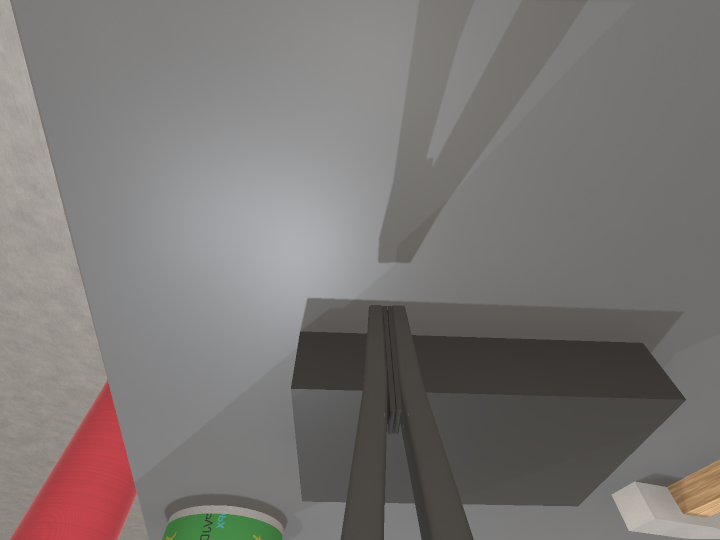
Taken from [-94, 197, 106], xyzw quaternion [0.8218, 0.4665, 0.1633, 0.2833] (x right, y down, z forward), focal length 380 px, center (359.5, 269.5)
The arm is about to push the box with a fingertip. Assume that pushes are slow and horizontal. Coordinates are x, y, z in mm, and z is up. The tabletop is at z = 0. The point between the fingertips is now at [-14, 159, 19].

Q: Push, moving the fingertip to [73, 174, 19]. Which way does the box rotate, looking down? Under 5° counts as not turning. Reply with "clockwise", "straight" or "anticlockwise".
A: clockwise

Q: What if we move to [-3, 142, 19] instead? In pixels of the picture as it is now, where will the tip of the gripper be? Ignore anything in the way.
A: [357, 355]

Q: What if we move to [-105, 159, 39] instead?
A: [113, 53]
